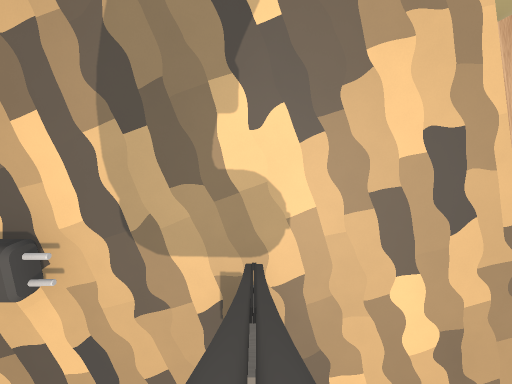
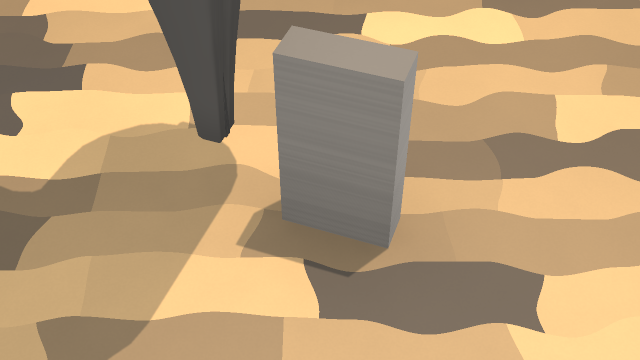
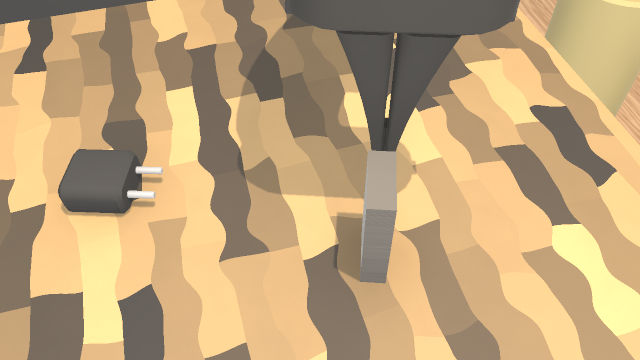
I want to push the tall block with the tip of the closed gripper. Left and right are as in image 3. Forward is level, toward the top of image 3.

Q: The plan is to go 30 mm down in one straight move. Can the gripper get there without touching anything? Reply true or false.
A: false
